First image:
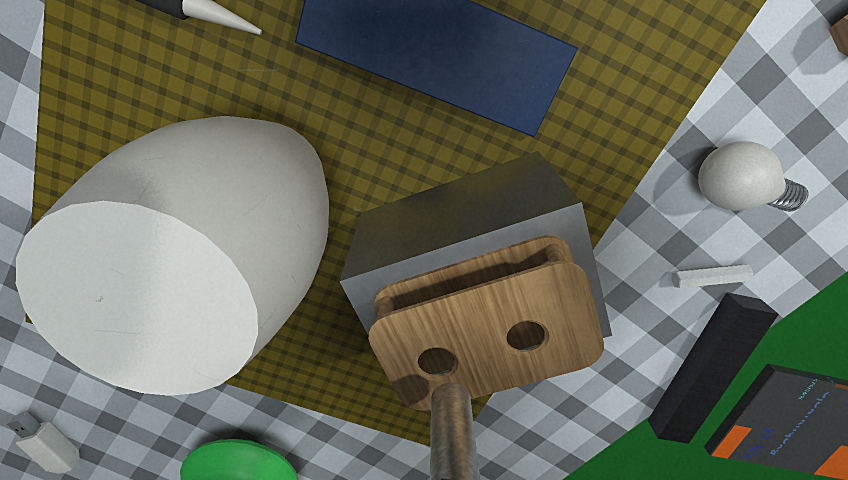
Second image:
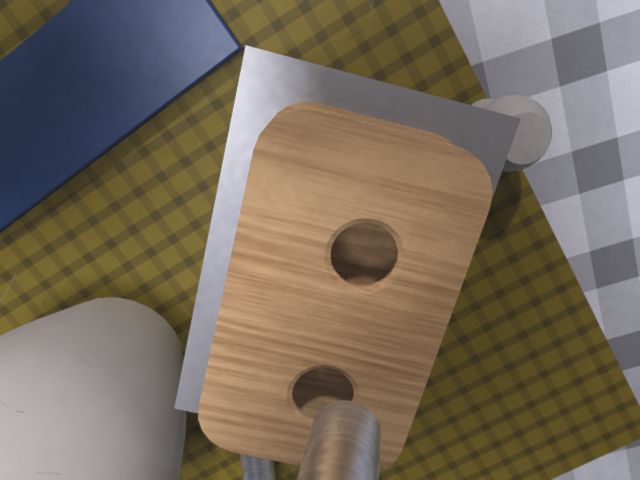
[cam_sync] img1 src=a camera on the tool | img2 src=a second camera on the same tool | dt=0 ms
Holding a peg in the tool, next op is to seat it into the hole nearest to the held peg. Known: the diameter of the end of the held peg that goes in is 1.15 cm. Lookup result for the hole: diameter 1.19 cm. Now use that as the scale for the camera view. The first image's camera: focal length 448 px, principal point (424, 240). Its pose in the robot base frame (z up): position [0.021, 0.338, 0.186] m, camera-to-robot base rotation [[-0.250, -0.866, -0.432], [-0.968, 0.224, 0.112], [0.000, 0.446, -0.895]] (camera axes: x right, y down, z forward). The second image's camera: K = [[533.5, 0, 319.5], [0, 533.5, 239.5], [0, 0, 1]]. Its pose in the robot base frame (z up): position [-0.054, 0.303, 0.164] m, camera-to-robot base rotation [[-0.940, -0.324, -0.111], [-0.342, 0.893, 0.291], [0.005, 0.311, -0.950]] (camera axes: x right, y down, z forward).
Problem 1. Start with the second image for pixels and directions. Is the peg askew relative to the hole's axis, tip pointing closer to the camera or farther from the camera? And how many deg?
4.8° farther

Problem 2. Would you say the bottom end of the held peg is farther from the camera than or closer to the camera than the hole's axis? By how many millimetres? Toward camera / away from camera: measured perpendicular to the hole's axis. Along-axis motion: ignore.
2.0 mm closer

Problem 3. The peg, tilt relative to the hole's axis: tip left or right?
right
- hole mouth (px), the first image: (436, 364)
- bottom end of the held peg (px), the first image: (450, 399)
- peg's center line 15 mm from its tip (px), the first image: (452, 435)
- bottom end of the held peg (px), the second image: (346, 431)
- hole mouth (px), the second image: (323, 397)
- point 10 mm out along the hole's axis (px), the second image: (323, 431)
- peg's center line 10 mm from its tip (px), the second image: (339, 470)
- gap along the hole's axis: 12.8 mm
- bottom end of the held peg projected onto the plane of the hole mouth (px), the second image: (343, 387)
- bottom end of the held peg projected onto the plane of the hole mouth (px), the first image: (448, 368)

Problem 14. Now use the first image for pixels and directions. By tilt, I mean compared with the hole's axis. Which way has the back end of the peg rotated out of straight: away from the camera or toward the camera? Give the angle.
Toward the camera, 9.6°

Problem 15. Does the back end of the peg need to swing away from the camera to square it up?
Yes

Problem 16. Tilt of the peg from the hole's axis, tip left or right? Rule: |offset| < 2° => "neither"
neither

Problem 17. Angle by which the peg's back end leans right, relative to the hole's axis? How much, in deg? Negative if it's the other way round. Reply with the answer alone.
-0.8
